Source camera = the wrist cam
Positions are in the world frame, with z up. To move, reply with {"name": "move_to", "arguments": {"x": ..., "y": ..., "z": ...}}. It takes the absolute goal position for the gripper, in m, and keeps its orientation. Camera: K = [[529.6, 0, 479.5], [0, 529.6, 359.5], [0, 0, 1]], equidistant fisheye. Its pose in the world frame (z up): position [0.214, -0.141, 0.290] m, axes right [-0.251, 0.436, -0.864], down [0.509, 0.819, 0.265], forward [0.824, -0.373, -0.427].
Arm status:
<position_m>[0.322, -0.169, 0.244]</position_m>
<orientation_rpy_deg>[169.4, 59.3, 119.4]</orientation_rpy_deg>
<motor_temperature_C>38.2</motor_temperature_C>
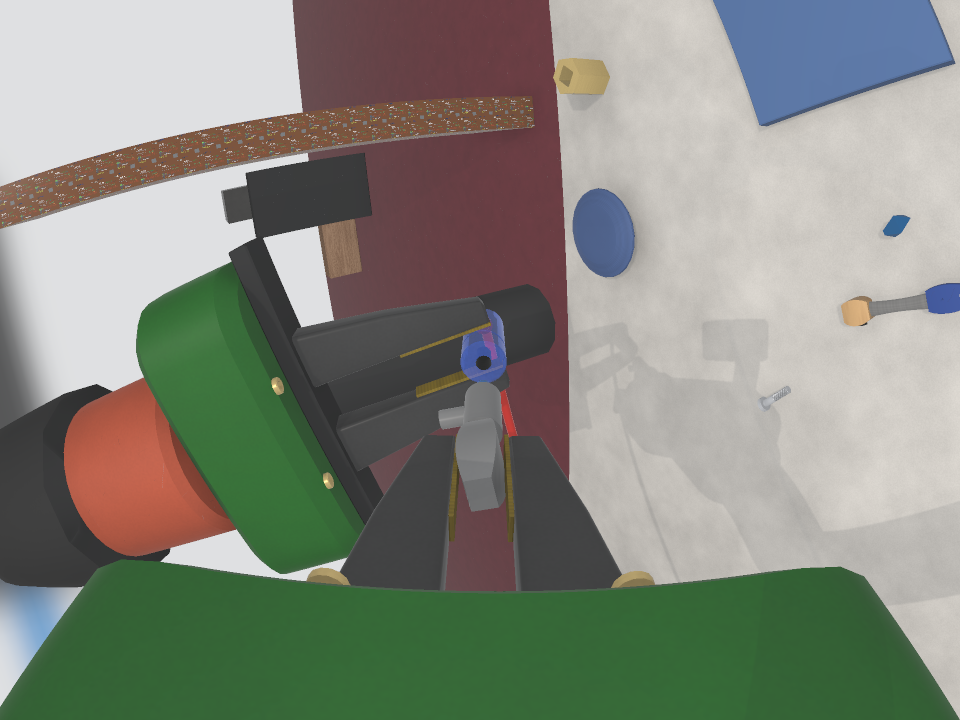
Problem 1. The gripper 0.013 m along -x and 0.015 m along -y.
{"name": "move_to", "arguments": {"x": 0.309, "y": -0.184, "z": 0.244}}
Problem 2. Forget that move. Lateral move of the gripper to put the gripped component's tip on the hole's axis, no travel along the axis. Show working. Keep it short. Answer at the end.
Now at [0.322, -0.169, 0.244]
Move by [-0.003, -0.002, 0.000]
x: 0.322 - 0.003 = 0.319
y: -0.169 - 0.002 = -0.171
z: 0.244 + 0.000 = 0.244
=> {"name": "move_to", "arguments": {"x": 0.319, "y": -0.171, "z": 0.244}}
